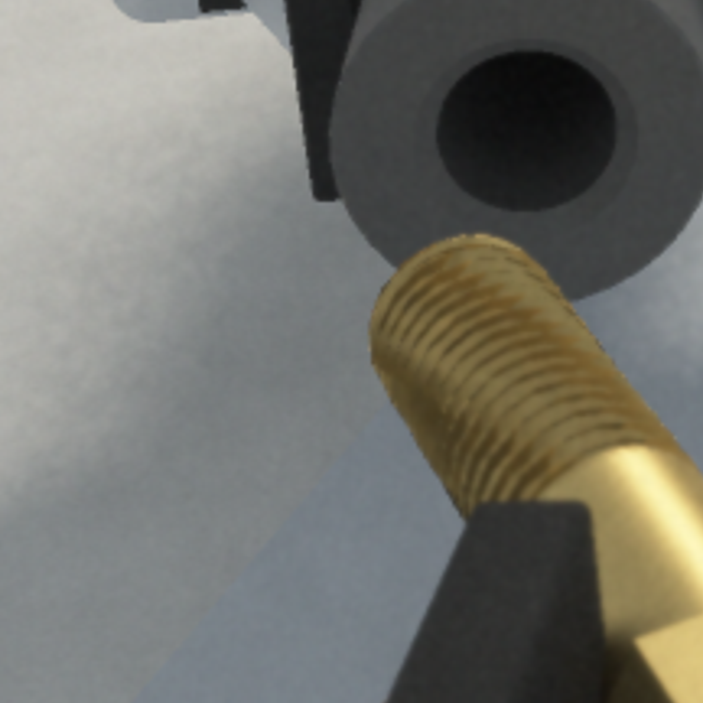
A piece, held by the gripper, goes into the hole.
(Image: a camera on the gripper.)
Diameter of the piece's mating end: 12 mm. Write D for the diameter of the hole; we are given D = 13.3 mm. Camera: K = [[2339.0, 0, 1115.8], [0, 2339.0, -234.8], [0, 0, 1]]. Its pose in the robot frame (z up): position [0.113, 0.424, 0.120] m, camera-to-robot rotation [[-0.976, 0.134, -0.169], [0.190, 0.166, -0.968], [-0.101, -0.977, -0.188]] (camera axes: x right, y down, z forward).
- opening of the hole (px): [526, 140]
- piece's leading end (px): [458, 318]
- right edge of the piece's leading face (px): [545, 310]
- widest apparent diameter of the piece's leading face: 190 px
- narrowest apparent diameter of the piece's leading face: 154 px
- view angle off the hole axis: 24.6 deg
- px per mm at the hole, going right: 13.8
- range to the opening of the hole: 18.2 cm
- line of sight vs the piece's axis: 29.8 deg
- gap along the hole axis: 25.3 mm
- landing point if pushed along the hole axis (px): [480, 150]
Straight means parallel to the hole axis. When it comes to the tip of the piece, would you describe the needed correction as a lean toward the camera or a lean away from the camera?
Toward
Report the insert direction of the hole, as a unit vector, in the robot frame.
[0.00, -0.99, 0.11]
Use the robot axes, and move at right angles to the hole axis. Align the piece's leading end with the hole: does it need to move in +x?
no
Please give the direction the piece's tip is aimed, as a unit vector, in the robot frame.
[0.33, -0.94, 0.11]
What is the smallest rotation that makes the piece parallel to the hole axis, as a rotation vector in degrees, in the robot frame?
[0, -2, -19]
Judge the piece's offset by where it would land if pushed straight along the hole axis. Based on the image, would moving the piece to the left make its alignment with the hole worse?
Yes
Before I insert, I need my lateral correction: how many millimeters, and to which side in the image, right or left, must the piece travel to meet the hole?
3.3 mm, right
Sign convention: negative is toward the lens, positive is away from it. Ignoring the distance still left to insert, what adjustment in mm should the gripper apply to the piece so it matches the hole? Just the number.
-1.0
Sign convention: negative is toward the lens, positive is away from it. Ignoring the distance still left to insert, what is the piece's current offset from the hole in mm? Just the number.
1.0
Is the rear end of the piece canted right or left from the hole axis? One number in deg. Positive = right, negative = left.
18.8
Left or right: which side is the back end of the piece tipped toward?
Right
